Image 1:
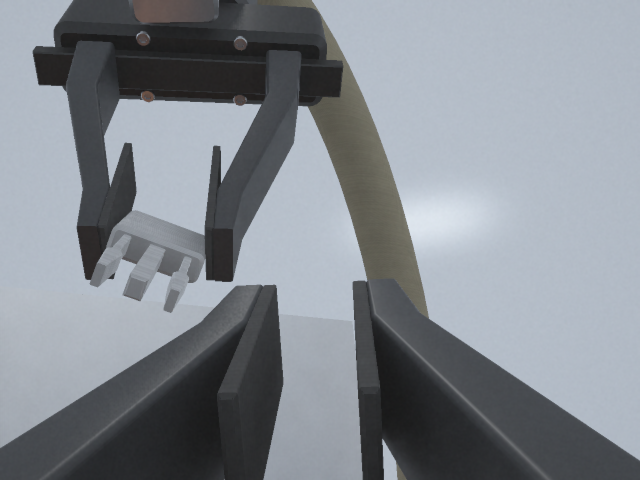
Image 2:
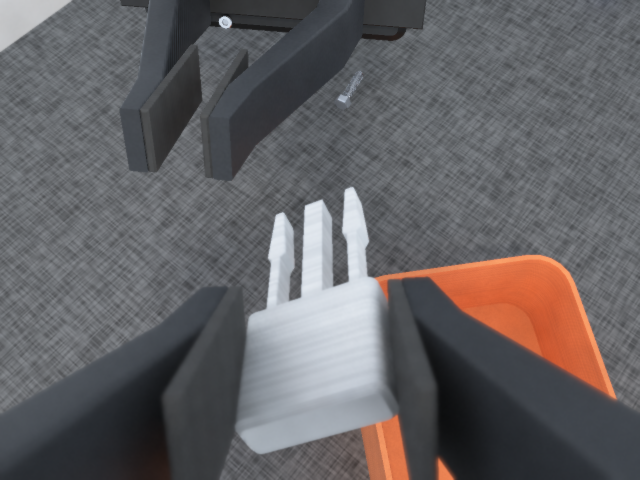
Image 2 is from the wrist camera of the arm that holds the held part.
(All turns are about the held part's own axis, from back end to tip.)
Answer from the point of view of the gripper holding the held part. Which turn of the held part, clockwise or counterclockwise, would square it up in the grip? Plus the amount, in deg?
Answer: clockwise, 20 degrees
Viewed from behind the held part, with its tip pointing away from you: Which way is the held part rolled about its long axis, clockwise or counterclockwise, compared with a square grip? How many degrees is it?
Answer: counterclockwise, 20 degrees
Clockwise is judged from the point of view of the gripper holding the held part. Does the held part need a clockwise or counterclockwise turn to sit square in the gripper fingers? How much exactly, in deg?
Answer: clockwise, 20 degrees
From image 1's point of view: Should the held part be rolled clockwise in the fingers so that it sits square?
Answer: no
